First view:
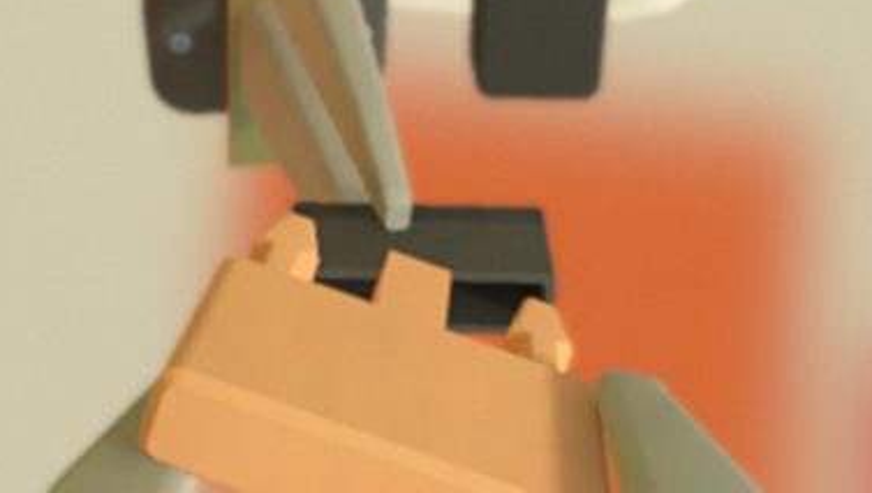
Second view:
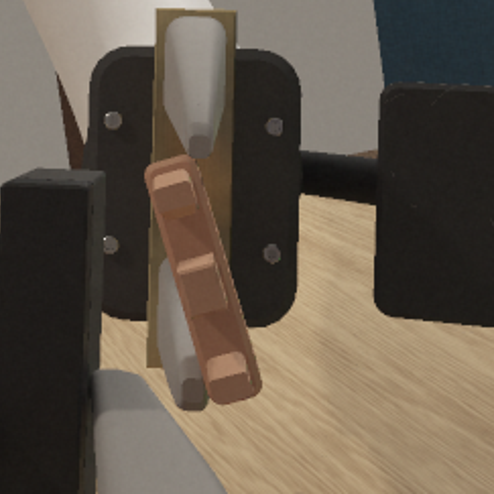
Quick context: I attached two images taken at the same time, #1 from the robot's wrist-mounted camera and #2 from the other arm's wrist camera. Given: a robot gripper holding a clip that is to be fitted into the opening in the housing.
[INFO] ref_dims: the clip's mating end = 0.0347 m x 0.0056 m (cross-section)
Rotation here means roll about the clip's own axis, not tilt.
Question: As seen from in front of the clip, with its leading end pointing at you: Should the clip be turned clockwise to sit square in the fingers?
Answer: Yes
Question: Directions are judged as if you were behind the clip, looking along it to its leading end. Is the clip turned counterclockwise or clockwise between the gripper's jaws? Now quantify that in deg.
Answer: Clockwise, 18 degrees
